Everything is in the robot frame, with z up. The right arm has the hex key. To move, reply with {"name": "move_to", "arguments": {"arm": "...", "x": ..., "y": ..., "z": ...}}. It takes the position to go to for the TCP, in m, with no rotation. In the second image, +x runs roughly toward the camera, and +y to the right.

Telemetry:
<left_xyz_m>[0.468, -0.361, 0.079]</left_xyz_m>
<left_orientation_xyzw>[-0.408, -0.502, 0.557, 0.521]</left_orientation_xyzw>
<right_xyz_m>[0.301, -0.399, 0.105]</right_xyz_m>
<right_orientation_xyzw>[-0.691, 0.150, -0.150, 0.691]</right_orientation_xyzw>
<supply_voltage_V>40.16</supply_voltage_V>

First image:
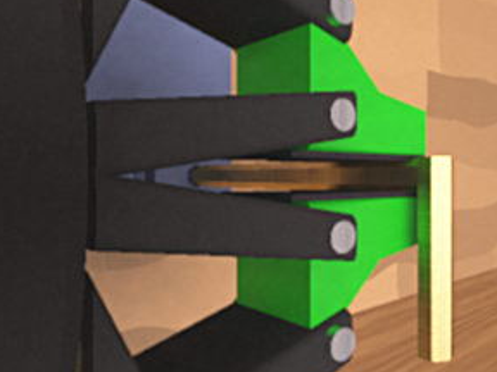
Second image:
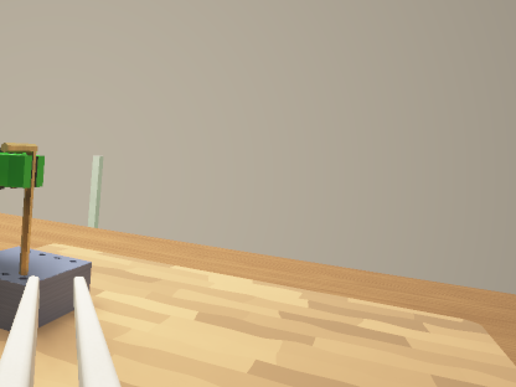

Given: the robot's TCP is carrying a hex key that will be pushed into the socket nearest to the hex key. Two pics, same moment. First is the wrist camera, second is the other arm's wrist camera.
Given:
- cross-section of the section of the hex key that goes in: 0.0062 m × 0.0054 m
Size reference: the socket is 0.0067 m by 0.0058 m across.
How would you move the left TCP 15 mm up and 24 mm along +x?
{"name": "move_to", "arguments": {"arm": "left", "x": 0.492, "y": -0.361, "z": 0.094}}
